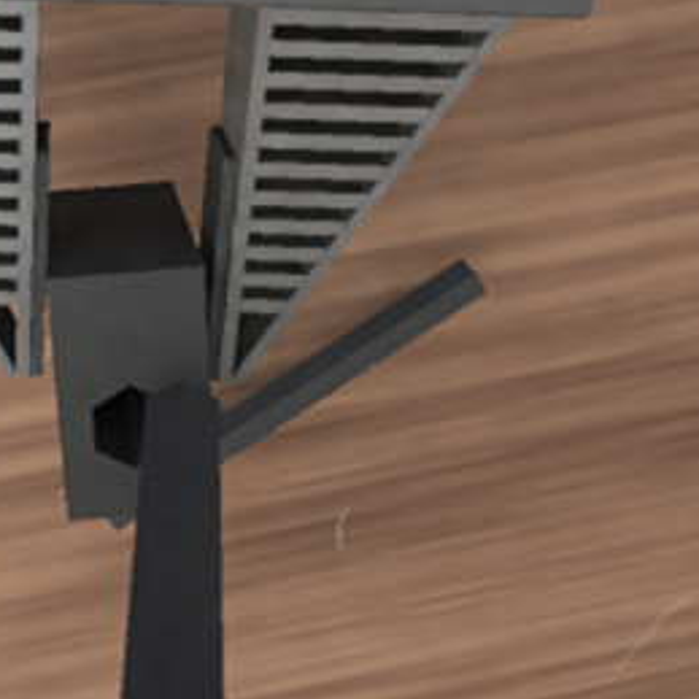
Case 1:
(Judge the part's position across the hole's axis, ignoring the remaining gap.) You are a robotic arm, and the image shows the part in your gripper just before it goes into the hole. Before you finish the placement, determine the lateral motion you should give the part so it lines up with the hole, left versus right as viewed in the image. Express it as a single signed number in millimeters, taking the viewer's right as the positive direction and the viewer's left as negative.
-5.7 mm
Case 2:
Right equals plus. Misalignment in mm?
5.7 mm
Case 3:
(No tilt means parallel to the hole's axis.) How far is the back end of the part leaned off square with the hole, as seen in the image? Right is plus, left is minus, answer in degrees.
-7°
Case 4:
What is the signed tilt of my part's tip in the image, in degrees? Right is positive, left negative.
7°
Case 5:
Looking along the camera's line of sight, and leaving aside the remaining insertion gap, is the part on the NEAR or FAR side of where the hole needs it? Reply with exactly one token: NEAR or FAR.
NEAR
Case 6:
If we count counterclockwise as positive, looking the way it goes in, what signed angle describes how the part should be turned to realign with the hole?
4°
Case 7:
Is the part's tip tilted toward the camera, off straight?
Yes.
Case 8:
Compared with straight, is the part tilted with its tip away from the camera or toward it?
It's tilted with its tip toward the camera.
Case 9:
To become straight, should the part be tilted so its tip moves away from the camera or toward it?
It should be tilted so its tip moves away from the camera.
